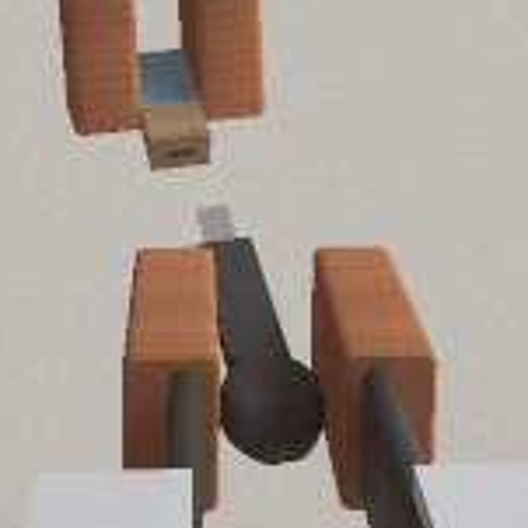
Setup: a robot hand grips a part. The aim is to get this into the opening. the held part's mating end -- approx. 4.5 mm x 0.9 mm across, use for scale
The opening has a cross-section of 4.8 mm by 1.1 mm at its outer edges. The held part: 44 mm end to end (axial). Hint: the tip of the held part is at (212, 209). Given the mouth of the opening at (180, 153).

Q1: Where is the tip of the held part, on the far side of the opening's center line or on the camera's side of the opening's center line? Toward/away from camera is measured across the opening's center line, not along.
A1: Far side
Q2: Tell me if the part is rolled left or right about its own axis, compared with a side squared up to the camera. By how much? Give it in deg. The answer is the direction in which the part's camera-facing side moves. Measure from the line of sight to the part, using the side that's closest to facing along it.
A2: Hard to tell from this view: probably between 8.0° right and 44.0° right. I'd look again from closer, or from another side.
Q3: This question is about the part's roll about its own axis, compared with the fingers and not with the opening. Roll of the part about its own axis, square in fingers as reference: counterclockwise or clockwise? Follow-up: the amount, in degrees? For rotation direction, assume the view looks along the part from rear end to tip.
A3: Hard to tell from this view: somewhere between 31.0° clockwise and 5.0° counterclockwise. I'd look again from closer, or from another side.
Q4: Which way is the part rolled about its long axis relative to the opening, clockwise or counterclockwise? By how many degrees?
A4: Hard to tell from this view: somewhere between 16.0° clockwise and 20.0° counterclockwise. A closer look or another angle would help.
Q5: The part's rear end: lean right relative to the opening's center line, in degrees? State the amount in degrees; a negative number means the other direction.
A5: 0.0
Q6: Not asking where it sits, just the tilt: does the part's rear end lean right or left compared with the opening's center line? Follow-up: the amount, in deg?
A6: 0.0°
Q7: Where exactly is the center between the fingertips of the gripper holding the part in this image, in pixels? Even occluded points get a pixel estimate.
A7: (262, 311)
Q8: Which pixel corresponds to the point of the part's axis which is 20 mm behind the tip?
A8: (241, 306)
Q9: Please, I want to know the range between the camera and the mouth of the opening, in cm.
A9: 18.8 cm
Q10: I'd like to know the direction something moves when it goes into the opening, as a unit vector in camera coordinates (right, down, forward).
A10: [-0.23, -0.51, 0.83]
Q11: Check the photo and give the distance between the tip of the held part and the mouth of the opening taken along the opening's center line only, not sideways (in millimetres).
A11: 8.2
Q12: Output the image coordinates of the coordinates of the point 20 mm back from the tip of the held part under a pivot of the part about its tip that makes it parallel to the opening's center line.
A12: (241, 306)
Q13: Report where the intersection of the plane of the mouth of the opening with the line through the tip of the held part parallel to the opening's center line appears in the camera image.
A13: (201, 174)
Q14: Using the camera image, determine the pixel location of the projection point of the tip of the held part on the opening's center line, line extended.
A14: (190, 187)
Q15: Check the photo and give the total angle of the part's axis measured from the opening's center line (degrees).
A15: 0.0
